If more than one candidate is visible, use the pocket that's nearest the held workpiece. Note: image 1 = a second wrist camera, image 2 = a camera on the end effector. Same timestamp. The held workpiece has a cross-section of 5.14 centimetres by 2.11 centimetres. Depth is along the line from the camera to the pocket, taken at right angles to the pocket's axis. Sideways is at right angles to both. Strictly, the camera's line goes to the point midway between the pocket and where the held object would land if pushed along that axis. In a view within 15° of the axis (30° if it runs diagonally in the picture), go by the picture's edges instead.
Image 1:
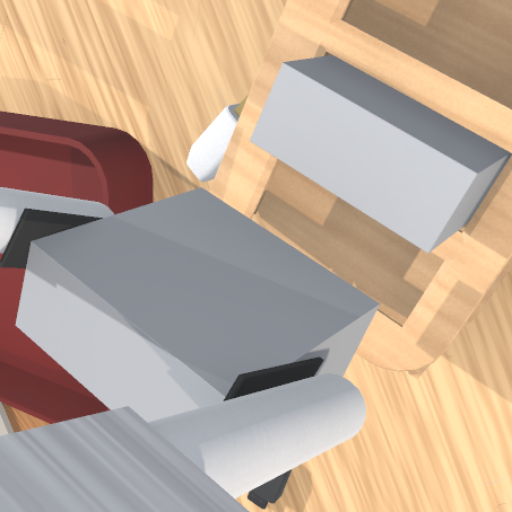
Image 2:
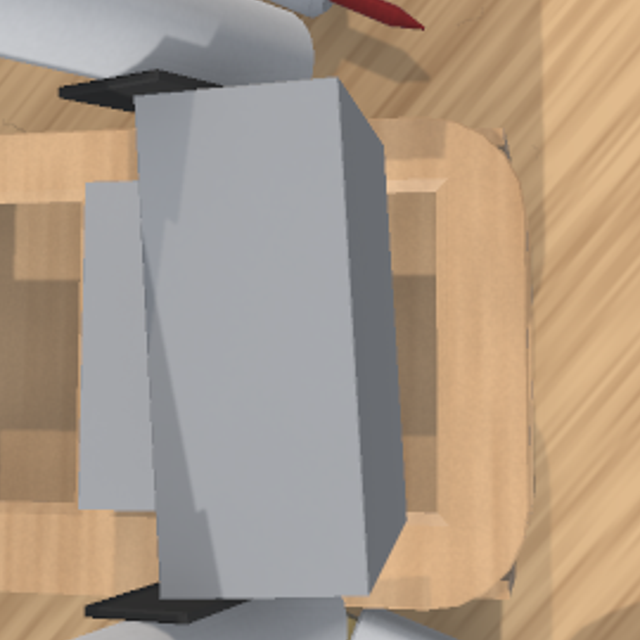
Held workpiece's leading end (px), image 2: [319, 335]
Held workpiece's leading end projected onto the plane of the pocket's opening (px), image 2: [360, 348]
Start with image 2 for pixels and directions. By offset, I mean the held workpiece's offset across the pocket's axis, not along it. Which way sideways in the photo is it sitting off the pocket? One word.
left
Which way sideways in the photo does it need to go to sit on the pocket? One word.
right
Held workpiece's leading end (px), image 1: [270, 278]
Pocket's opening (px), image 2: [367, 350]
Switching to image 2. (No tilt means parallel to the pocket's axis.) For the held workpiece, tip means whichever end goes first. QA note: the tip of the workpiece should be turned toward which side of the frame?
Right
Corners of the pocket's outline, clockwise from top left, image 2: [300, 194], [435, 190], [437, 513], [299, 509]
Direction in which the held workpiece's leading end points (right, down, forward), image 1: [0.64, -0.27, 0.72]
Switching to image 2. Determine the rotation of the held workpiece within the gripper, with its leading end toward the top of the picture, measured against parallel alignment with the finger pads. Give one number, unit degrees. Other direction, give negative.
0
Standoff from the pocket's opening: 39 mm
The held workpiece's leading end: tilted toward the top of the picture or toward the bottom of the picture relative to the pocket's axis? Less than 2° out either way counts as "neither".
Up
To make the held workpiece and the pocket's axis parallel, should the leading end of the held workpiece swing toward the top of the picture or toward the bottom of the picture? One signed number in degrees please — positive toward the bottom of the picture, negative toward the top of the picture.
4
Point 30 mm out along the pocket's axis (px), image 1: [285, 271]
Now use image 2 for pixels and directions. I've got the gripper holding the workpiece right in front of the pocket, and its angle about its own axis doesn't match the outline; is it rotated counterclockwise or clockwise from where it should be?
It's rotated 3° counterclockwise from where it should be.
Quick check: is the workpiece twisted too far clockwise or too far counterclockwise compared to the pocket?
counterclockwise
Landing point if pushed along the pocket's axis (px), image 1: [340, 238]
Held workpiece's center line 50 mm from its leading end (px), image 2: [254, 339]
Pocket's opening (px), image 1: [337, 241]
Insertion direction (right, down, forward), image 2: [0.23, 0.10, 0.97]
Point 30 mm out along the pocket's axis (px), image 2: [338, 340]
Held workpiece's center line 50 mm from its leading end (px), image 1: [122, 353]
